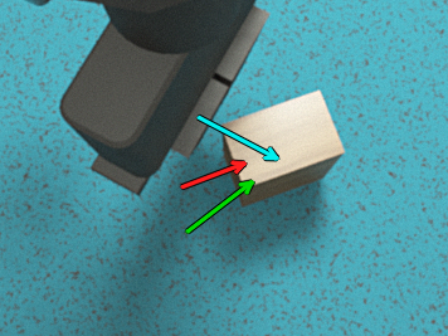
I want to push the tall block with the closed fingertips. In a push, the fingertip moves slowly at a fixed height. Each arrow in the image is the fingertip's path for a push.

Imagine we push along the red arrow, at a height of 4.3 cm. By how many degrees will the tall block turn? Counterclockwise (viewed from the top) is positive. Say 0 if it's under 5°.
0
